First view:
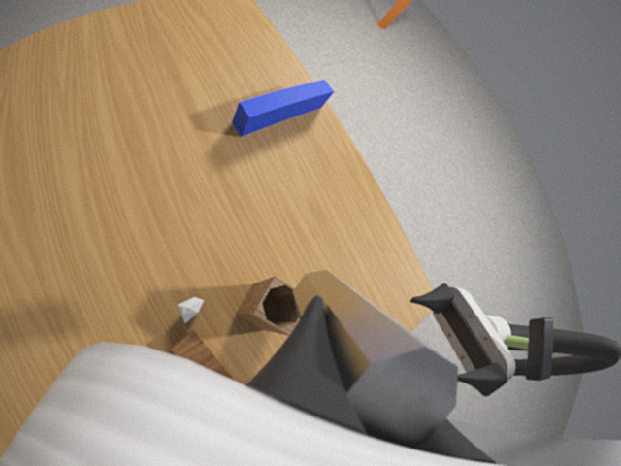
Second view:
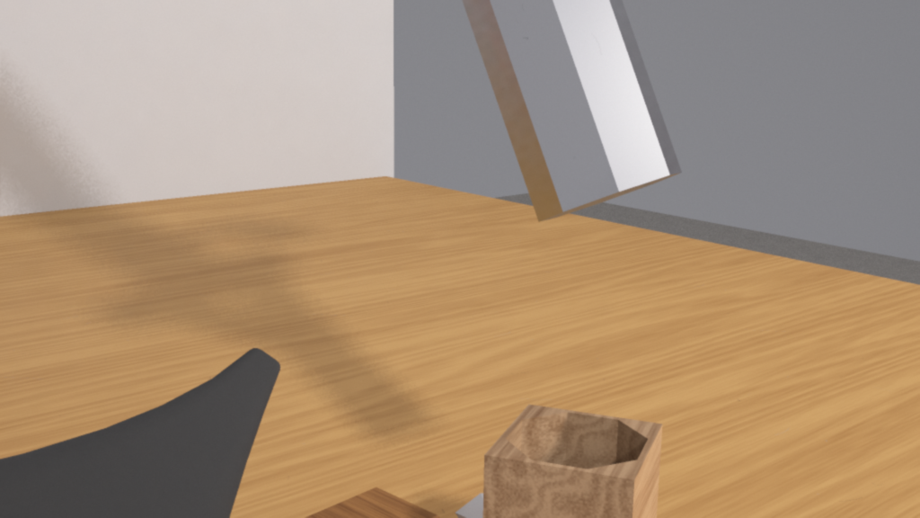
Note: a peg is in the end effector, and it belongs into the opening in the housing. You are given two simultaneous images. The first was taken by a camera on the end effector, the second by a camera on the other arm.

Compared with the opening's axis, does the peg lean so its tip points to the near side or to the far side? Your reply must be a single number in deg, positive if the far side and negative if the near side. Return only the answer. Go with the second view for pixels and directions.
-11

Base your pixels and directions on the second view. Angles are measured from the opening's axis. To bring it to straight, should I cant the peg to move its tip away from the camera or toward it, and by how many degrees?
Tip away from the camera, 11°

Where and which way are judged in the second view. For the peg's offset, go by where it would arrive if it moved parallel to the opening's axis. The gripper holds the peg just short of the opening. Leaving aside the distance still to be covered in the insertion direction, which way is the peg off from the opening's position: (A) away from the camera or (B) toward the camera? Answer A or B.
B

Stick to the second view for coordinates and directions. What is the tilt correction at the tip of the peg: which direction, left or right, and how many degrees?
Left, 22°

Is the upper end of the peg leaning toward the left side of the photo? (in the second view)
Yes

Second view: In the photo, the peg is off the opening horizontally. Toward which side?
The right side

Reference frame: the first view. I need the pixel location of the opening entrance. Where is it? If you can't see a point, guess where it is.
(283, 306)

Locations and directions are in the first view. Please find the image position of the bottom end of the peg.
(320, 296)

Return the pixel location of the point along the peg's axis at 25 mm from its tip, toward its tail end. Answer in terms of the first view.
(327, 307)

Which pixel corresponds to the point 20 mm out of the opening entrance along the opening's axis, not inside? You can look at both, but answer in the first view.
(291, 305)

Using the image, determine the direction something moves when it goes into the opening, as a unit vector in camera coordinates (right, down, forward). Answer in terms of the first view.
[-0.43, 0.26, 0.87]

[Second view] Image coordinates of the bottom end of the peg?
(610, 197)

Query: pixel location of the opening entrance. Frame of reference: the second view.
(577, 438)

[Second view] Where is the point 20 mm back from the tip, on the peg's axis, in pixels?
(583, 118)

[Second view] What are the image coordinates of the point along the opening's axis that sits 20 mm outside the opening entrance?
(580, 364)

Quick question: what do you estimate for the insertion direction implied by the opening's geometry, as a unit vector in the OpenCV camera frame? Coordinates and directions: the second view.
[-0.01, 0.97, 0.24]

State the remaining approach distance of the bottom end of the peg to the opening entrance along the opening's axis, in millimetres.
63.2 mm

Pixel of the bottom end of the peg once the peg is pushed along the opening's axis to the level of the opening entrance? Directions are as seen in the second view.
(598, 442)

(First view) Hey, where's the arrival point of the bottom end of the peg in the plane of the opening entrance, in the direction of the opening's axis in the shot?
(286, 300)
